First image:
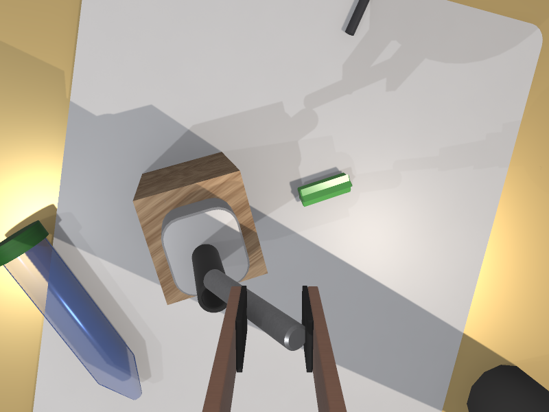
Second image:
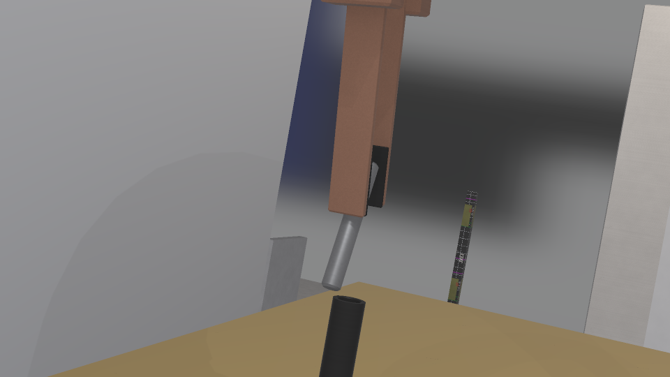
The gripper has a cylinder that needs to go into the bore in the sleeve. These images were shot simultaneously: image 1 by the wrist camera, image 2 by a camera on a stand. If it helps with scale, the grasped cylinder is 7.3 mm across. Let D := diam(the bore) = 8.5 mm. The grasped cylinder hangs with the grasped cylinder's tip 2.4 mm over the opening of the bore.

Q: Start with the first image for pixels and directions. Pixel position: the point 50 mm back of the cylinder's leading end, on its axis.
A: (296, 337)

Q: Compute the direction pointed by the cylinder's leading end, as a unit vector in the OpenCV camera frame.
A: [-0.54, -0.19, 0.82]

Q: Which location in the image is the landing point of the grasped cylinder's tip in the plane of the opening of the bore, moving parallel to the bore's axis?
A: (211, 276)

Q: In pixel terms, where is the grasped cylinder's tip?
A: (212, 278)

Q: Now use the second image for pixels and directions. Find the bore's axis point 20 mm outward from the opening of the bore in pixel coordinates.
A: (359, 244)

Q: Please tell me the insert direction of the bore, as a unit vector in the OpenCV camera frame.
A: [-0.17, 0.98, 0.02]

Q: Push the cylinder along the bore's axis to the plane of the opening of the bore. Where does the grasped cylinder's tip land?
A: (329, 295)

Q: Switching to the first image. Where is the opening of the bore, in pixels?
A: (214, 296)

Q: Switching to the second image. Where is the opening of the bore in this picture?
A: (349, 299)

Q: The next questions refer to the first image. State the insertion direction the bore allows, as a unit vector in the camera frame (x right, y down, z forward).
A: [-0.20, -0.21, 0.96]

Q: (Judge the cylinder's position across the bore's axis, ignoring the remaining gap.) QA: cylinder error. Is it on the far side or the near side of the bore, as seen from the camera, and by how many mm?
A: Near side, 7.6 mm

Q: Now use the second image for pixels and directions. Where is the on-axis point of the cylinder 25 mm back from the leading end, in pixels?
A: (350, 224)

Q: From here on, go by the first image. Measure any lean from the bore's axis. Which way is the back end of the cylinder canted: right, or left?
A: It's canted right.

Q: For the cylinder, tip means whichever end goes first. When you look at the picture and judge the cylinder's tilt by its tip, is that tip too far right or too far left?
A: The tip is too far left.

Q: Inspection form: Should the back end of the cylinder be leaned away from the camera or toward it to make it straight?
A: The back end should be leaned 5° toward the camera.

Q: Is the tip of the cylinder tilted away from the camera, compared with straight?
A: No

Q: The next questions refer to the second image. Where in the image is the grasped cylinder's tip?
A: (330, 288)
